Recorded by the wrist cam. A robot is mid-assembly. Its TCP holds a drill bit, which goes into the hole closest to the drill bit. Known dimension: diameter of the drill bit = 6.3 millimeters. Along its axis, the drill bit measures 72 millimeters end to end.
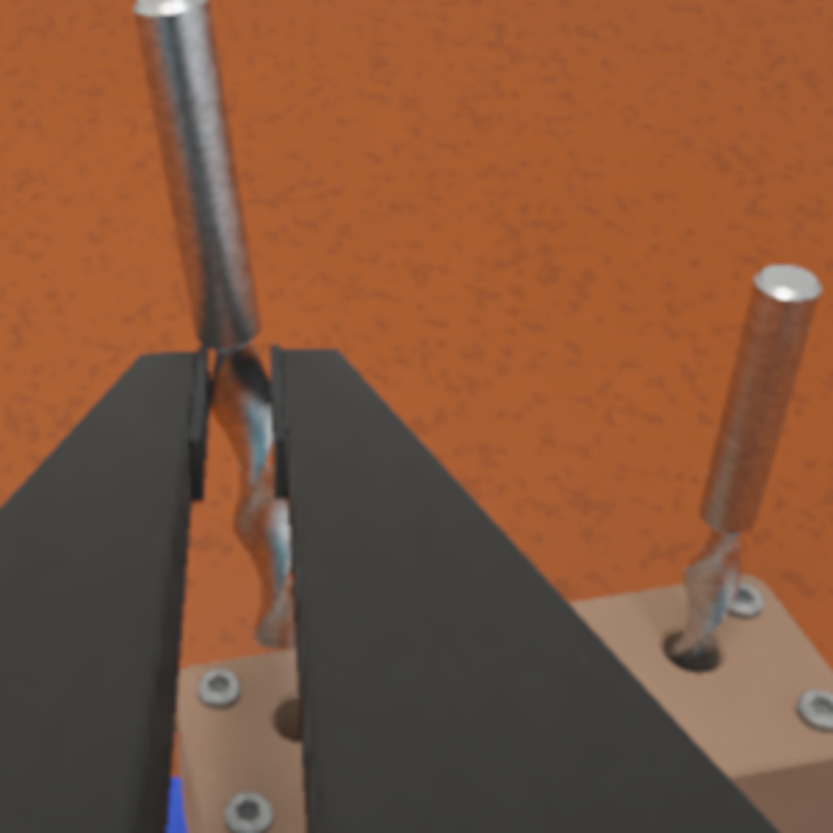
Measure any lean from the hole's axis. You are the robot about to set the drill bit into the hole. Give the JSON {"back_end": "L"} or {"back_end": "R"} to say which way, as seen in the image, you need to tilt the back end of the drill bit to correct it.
{"back_end": "R"}
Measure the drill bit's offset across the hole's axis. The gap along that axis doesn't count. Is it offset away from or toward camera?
Toward
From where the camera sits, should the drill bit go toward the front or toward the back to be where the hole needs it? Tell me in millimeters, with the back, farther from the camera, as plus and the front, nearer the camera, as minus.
+3 mm
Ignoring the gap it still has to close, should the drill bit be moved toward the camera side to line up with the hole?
No
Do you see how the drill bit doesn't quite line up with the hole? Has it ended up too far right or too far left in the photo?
It's ended up too far left.
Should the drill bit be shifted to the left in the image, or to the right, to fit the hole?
It should be shifted to the right.
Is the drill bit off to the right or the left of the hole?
It's off to the left.
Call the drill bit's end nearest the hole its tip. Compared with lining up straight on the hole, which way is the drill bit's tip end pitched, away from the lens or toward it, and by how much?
Toward the lens, 2°
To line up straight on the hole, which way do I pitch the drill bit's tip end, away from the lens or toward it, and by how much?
Away from the lens, 2°
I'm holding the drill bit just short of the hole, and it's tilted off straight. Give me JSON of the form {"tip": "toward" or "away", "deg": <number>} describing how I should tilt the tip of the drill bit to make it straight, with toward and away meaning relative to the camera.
{"tip": "away", "deg": 2}
